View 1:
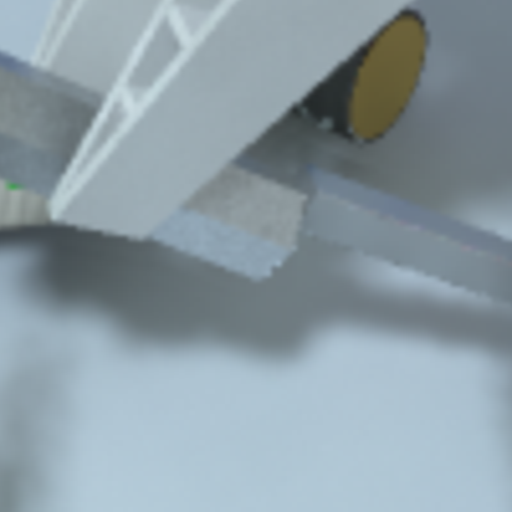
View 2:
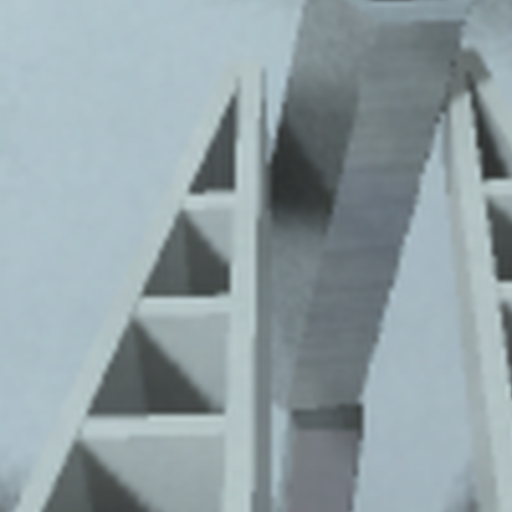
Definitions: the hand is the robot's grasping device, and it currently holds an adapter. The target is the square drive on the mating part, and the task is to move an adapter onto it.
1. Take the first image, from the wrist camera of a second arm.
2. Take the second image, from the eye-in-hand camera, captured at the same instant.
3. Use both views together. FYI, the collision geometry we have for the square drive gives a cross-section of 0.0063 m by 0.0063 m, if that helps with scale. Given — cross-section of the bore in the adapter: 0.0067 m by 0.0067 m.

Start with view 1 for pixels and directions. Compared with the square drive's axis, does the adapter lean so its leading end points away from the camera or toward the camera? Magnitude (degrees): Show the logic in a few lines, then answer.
Leading end at [276, 227]
30 mm back along its center line: [69, 142]
If it were straight, that would be at [71, 156]
The difference has a component of 7.9 px away from the camera
At about 3.45 px/mm, that's 7.9 / 3.45 = 2.3 mm
Its tail end leans asin(2.3 / 30) = 4° that way, so its leading end points toward the camera
=> Toward, 4°
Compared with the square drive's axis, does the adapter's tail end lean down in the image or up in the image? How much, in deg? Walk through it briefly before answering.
Leading end at [276, 227]
30 mm back along its center line: [69, 142]
If it were straight, that would be at [71, 156]
The difference has a component of 12.0 px up in the image
At about 8.58 px/mm, that's 12.0 / 8.58 = 1.4 mm
Its tail end leans asin(1.4 / 30) = 3° that way, so its leading end points down in the image
=> Up, 3°
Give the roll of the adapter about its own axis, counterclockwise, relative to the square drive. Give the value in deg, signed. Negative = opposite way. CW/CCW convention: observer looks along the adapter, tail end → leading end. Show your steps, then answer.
Across its leading end, its midline runs from [254, 269] to [299, 185]
Matched to the square drive, that would run from [251, 263] to [302, 191]
So it's rolled about 13° counterclockwise
=> +13
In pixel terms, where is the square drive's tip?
[297, 195]
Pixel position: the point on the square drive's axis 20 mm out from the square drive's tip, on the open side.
[165, 147]
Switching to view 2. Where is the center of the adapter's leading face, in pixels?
[302, 359]
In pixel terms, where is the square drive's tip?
[327, 402]
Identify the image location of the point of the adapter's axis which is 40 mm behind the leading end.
[386, 15]
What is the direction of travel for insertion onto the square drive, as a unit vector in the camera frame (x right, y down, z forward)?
[-0.13, 0.83, 0.54]
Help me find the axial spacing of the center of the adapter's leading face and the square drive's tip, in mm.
1.2 mm
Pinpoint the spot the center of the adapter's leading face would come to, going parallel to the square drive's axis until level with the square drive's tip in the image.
[301, 368]
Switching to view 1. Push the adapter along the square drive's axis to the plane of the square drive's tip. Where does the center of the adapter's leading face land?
[284, 230]
